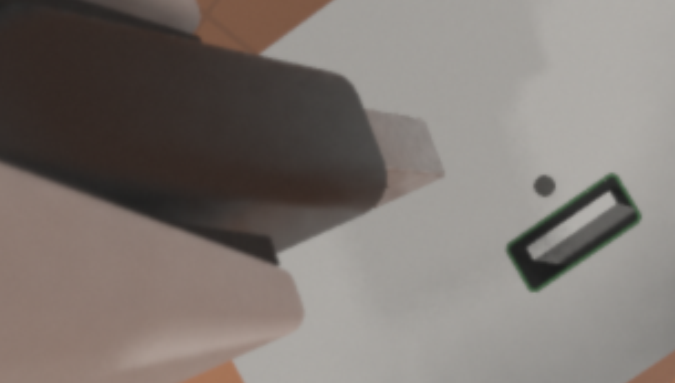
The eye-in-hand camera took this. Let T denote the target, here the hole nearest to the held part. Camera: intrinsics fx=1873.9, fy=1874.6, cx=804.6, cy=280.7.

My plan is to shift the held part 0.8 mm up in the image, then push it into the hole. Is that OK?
Not yet. That move goes the wrong way. Tilt the held part's back end 3° up in the image and 3° farther from the camera, pivoting on its tip. Turn it 10° counterclockwise, as seen from its back end. Move the held part 0.8 mm down in the image. Then guide it straight in.
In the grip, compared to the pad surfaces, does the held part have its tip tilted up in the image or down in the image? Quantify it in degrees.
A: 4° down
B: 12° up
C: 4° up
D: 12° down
C
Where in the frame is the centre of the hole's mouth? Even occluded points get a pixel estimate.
(573, 233)
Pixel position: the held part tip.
(363, 180)
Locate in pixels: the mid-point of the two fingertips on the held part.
(166, 186)
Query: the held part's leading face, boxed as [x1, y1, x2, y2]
[281, 117, 448, 242]
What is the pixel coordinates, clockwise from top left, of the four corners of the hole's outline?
(507, 247), (613, 174), (640, 218), (533, 291)
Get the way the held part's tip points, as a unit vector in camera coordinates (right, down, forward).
[0.21, -0.01, 0.98]
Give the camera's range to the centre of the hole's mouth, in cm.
17.5 cm
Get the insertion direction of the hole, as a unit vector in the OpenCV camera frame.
[0.24, 0.05, 0.97]
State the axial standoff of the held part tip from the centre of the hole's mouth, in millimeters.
41.3
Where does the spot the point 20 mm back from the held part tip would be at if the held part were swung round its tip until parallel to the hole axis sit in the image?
(209, 148)
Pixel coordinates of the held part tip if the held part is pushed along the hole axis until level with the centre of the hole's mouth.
(573, 224)
